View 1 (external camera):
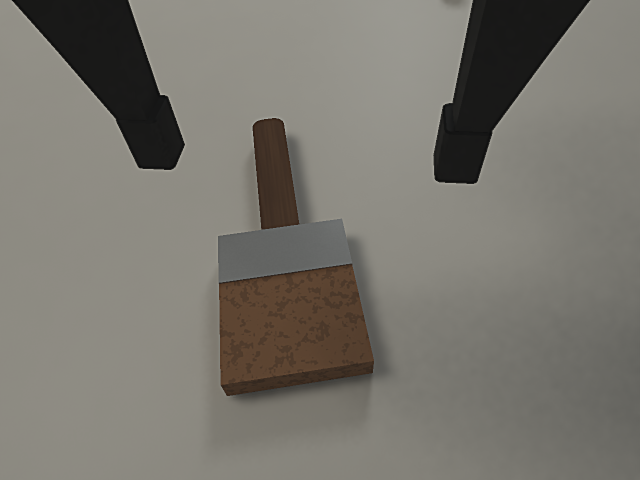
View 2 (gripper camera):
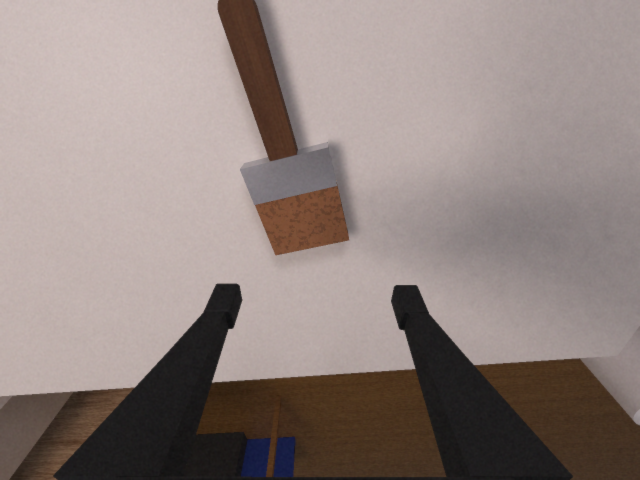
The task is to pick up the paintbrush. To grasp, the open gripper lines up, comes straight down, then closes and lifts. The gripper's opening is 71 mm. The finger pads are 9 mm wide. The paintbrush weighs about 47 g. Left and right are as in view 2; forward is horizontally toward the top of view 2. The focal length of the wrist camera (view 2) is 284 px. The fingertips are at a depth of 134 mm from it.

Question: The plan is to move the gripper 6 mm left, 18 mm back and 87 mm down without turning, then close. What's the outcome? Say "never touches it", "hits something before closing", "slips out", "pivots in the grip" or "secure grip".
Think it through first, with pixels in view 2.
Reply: Open fingertips: [262, 230] and [355, 231]
Their height above the table: 5 mm
Way in: clear.
The fingers overlap it by 7 mm from their tips.
Width at the pads: 61 mm
Once gripped, the pads press on it about 10° from head-on.
Weight: about 47 g
Center of mass: [288, 170], 49 mm horizontally from the middle of where it's gripped
The pads can hold that.
Answer: secure grip
